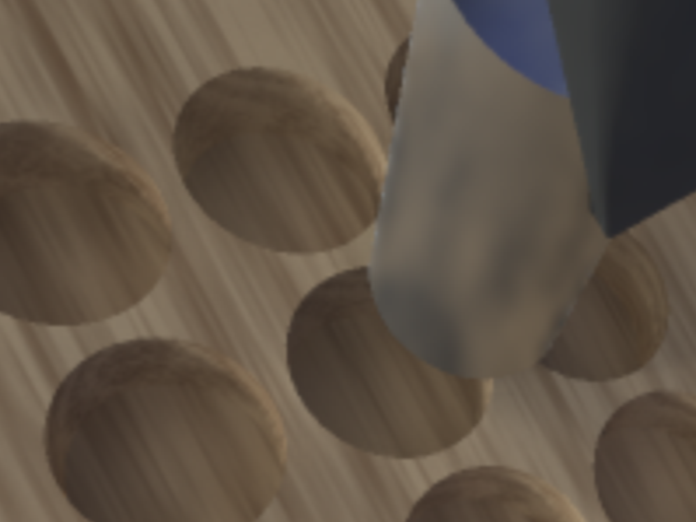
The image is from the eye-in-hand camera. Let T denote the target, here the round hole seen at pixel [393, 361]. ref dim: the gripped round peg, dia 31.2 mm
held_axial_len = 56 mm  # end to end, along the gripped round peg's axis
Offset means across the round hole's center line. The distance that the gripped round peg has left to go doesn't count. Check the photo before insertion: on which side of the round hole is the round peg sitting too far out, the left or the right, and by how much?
The right, 7.7 mm
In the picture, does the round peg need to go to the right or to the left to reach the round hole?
It needs to go to the left.
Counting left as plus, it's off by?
-7.7 mm
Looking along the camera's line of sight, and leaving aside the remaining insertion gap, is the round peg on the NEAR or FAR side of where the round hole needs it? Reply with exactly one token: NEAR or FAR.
FAR
